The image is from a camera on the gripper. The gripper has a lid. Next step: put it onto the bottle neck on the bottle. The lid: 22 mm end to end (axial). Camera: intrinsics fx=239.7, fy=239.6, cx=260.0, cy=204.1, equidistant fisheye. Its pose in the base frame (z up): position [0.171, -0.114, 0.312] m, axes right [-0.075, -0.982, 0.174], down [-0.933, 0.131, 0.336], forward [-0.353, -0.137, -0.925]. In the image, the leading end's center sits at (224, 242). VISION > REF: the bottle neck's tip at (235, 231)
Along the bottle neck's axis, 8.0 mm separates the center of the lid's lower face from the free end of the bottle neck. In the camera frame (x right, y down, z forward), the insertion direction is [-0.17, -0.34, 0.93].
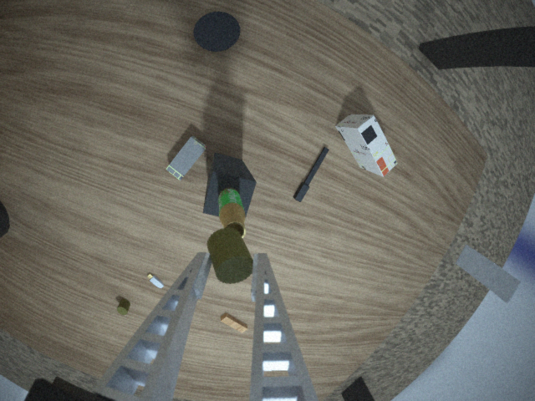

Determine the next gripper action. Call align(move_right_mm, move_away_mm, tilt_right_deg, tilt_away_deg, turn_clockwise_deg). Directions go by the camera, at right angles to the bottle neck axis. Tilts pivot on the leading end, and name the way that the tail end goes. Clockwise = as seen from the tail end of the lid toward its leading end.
align(6.8, -1.5, -11, -14, 0)
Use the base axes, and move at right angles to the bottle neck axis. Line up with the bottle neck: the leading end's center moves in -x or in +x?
+x
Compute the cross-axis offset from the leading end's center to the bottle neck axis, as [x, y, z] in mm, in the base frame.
[1.4, -6.8, 0.0]
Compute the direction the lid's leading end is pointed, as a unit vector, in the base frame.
[0.24, 0.18, -0.95]
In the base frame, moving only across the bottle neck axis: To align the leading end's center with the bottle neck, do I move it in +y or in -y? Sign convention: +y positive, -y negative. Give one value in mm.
-7
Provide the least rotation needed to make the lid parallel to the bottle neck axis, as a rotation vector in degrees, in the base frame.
[-10, 14, 0]
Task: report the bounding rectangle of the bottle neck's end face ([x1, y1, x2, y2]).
[224, 221, 245, 241]
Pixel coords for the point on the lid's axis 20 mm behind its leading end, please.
(234, 267)
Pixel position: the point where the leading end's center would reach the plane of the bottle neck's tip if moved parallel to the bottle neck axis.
(223, 235)
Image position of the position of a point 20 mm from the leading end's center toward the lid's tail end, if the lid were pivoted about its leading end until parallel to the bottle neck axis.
(226, 261)
